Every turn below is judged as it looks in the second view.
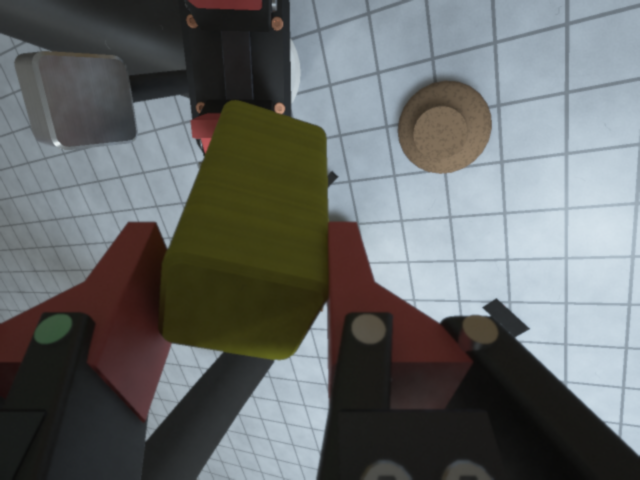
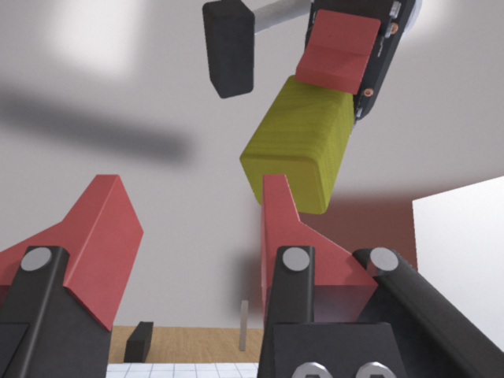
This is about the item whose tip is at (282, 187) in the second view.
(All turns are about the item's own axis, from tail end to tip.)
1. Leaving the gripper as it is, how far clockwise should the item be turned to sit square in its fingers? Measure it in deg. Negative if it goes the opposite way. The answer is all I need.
19

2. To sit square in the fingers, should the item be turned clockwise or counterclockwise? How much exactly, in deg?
clockwise, 19°
